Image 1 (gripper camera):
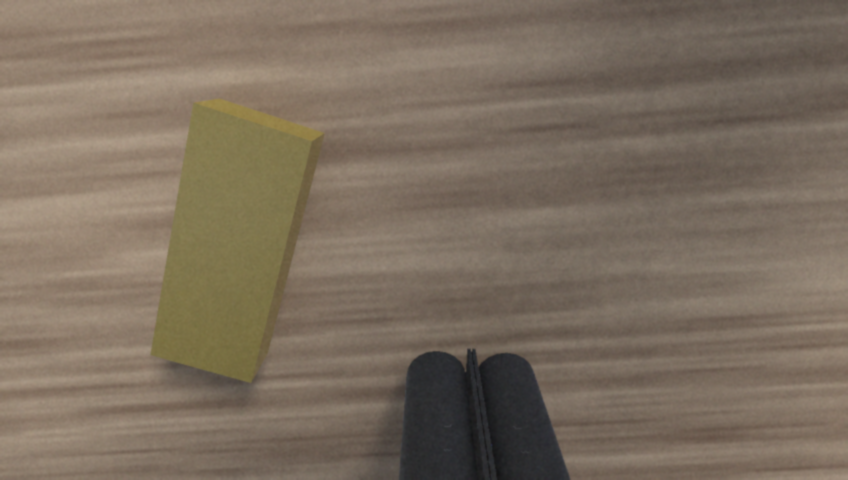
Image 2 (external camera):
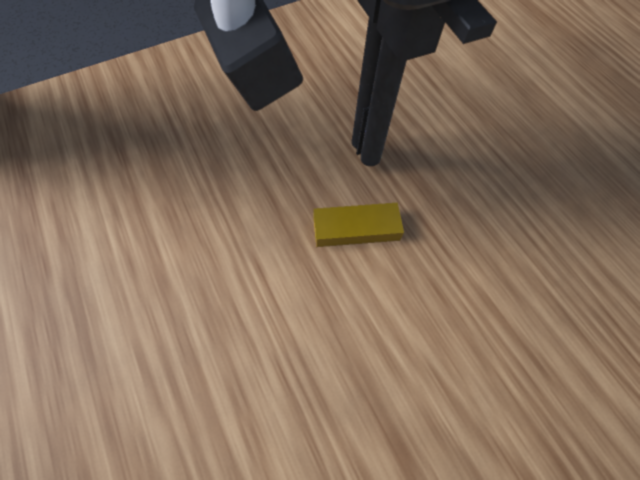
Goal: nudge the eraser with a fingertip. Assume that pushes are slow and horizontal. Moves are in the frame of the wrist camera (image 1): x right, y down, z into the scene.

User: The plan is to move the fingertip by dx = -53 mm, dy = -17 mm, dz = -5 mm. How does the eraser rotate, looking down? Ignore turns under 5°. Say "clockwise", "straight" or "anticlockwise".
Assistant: clockwise
